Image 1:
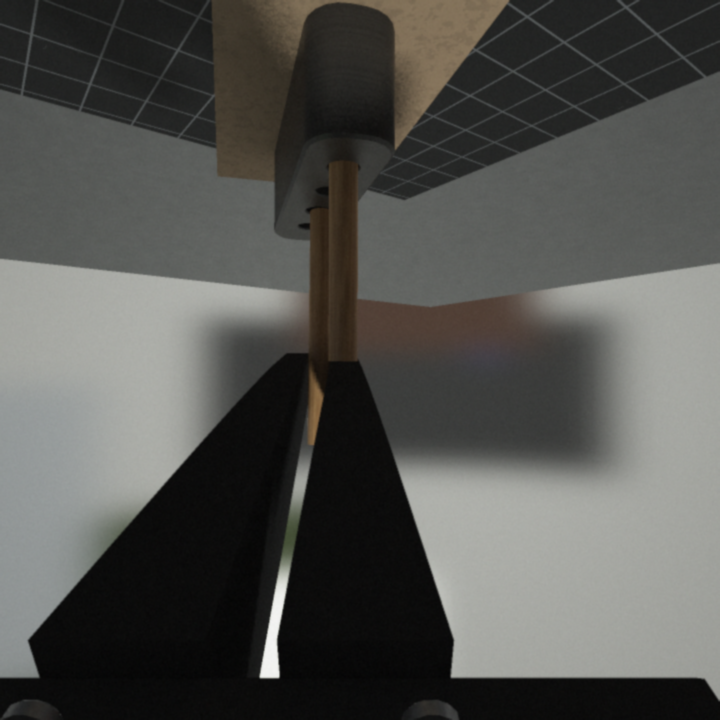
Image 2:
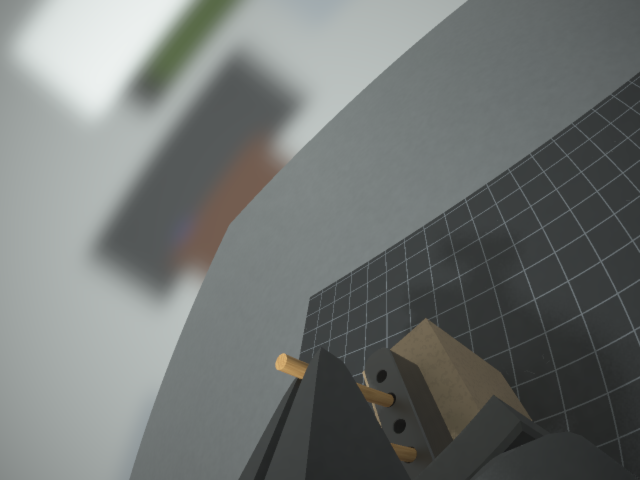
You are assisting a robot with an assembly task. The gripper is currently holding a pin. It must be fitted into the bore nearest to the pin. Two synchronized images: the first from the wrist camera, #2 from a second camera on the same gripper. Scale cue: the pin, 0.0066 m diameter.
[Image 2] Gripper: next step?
Swing the pin's back end 2° toward the top of the picture and 5° away from the viewer, pivoting on its tip. Shift the pin 1 mm toward the top of the picture. Then guide it straight in.
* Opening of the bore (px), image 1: (318, 211)
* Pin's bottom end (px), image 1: (321, 212)
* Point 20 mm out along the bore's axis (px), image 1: (318, 280)
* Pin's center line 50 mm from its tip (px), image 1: (320, 386)
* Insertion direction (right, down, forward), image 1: [0.00, -1.00, 0.03]
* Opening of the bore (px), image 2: (389, 399)
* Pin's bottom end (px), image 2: (387, 400)
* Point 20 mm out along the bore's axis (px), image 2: (362, 388)
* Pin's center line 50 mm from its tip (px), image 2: (312, 374)
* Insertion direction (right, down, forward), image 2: [0.74, 0.54, 0.39]
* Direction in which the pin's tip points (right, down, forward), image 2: [0.71, 0.52, 0.48]
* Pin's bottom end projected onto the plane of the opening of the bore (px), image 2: (388, 401)
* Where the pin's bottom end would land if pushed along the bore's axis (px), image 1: (321, 211)
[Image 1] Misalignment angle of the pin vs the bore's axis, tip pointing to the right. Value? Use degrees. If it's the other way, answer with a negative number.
0
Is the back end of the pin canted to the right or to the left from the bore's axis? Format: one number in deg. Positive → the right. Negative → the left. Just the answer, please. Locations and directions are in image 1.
0
